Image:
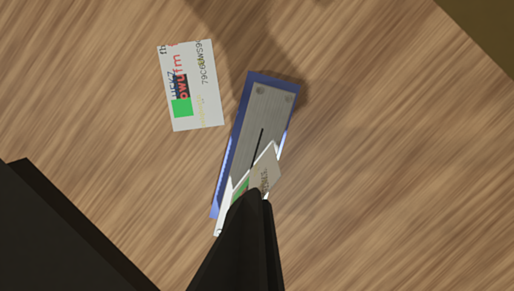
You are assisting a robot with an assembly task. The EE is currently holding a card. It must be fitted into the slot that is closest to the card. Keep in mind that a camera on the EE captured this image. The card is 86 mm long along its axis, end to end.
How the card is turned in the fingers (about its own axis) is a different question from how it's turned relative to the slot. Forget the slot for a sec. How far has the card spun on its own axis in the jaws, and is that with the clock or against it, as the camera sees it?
14 degrees against the clock
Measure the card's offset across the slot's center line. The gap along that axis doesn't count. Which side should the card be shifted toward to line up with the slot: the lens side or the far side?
the lens side
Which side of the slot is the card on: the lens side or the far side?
the far side
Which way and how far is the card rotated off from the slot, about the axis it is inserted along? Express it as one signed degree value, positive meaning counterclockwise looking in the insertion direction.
-21°
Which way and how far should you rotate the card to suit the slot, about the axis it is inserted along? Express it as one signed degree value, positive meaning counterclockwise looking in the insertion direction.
+21°
